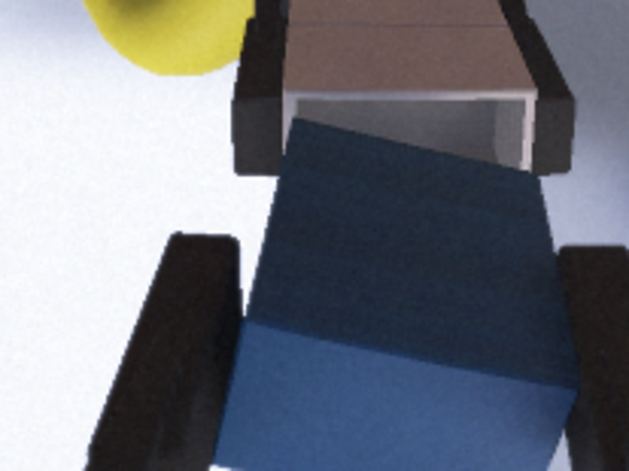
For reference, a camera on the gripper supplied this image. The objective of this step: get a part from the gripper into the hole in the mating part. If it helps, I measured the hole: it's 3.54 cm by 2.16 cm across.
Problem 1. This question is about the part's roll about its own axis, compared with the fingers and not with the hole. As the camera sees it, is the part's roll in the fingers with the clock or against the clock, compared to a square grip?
with the clock

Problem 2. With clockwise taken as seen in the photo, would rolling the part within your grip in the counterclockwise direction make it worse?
No

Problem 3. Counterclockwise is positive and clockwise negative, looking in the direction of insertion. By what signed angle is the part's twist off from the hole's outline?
-13°

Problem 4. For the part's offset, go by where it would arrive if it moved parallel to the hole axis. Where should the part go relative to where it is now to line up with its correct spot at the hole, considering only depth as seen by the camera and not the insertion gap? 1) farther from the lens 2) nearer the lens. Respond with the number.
1

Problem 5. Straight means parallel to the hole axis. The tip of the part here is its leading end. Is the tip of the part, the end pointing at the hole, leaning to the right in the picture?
Yes

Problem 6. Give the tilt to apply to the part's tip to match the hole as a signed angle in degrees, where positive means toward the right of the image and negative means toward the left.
-4°

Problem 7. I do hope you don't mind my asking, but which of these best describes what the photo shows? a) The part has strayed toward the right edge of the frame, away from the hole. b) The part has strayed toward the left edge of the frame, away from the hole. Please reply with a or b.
b

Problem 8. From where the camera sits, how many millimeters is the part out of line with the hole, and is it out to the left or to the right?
2.3 mm, to the left

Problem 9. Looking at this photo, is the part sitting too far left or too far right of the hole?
It's sitting too far left.
